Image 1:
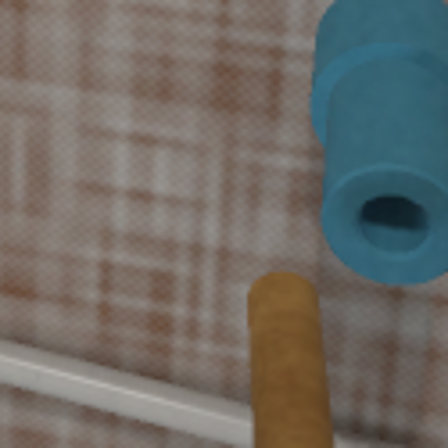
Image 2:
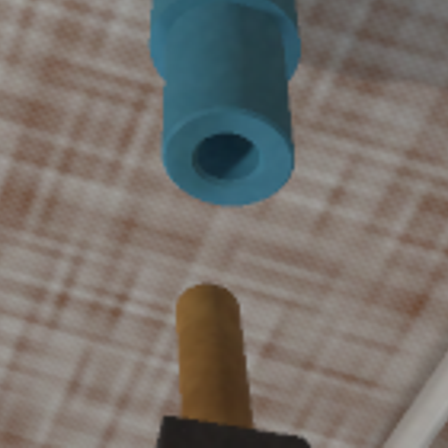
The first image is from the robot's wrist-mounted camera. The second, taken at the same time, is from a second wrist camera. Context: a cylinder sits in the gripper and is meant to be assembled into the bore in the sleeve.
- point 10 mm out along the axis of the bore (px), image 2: (230, 237)
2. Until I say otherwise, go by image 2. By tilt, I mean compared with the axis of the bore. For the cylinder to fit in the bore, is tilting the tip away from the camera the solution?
No
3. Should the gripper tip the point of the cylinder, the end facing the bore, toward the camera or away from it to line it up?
Toward the camera
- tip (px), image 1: (282, 300)
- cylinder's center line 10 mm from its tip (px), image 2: (214, 393)
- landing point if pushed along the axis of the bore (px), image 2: (206, 225)
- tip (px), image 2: (207, 309)
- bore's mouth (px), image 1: (393, 228)
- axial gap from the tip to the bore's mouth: 10 mm
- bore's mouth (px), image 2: (227, 160)
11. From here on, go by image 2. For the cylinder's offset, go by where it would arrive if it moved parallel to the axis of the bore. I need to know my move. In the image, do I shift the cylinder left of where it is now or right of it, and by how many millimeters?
Right of it, 2 mm
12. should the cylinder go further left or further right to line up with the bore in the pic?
further right
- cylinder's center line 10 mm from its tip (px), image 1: (290, 394)
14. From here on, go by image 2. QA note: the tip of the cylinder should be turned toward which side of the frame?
Right
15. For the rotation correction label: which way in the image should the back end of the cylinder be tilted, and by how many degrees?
Left, 3.7°
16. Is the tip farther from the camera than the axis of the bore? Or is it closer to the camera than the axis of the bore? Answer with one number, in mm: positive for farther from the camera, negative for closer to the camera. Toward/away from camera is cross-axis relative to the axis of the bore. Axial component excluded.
10
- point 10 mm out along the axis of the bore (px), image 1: (394, 307)
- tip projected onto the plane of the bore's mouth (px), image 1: (290, 219)
